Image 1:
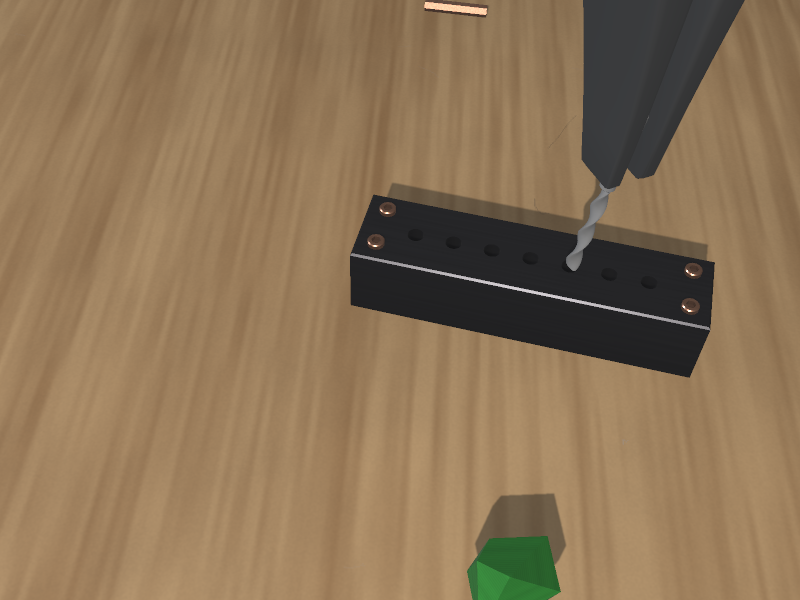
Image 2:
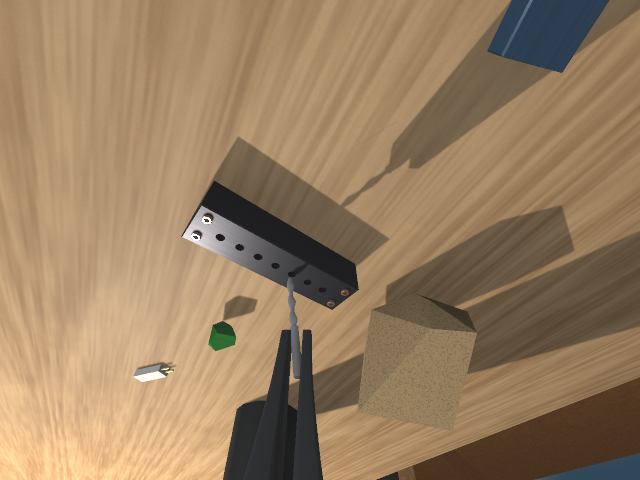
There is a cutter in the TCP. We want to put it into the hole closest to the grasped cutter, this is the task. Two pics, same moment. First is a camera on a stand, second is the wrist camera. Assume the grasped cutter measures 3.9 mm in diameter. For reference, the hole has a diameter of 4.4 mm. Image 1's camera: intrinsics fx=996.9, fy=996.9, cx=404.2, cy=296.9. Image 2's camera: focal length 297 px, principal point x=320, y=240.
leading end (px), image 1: x=571, y=265
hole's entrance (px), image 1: x=569, y=266
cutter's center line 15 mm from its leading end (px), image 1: x=589, y=225
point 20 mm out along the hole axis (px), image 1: x=582, y=211
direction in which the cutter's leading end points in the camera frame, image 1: [-0.18, 0.63, 0.75]
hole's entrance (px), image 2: x=292, y=274
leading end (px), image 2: x=290, y=279
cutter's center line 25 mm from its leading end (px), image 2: x=293, y=321
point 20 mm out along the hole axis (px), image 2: x=289, y=305
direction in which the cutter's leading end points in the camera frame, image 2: [-0.14, -0.68, 0.72]
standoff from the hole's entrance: 2.3 mm
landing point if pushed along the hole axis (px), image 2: x=290, y=276
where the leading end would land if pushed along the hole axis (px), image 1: x=569, y=271

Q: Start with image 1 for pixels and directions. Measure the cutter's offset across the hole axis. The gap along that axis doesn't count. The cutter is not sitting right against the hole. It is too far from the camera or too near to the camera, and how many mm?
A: Too near to the camera, by 1.8 mm.

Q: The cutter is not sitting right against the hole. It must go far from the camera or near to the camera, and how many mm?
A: Far from the camera, by 1.8 mm.

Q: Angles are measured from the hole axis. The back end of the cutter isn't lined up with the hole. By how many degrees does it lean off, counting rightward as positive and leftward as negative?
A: +8°

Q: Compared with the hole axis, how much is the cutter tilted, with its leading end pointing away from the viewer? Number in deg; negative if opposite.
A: -3

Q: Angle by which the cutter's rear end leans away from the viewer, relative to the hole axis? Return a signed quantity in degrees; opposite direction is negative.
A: 3

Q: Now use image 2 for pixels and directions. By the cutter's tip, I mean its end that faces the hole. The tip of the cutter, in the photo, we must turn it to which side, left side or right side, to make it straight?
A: right

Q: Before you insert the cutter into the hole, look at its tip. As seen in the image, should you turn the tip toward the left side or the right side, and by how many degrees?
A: The right side, 8 degrees
